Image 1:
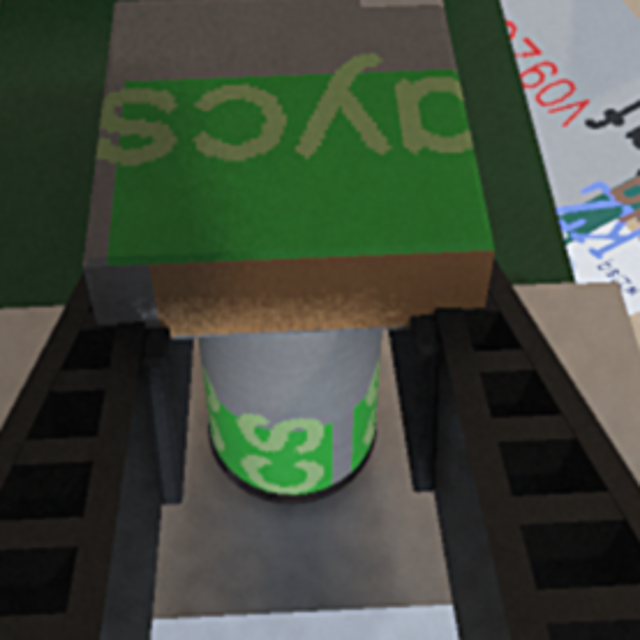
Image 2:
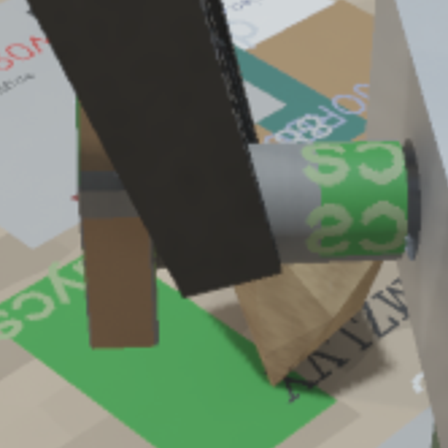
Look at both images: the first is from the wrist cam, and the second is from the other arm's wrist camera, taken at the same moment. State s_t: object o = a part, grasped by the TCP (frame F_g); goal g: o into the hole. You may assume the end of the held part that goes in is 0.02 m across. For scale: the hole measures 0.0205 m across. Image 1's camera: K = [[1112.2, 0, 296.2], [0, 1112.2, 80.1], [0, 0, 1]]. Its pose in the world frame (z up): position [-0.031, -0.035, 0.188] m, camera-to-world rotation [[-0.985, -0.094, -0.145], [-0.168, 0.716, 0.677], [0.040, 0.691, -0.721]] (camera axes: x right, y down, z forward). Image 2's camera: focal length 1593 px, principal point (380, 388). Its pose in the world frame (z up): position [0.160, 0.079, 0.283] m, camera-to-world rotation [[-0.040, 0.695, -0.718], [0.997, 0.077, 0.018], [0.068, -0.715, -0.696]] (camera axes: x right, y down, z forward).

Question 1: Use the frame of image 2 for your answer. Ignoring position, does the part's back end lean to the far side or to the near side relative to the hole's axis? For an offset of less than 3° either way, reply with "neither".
neither
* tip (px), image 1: (292, 414)
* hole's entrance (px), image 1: (292, 422)
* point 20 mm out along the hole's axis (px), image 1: (288, 329)
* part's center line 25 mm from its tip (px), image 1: (288, 291)
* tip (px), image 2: (397, 199)
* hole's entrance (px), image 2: (409, 199)
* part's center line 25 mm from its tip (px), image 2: (249, 204)
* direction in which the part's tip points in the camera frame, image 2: [0.99, -0.05, 0.15]
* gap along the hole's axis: 2 mm
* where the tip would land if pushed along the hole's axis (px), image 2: (409, 199)
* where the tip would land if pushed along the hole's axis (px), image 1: (293, 422)
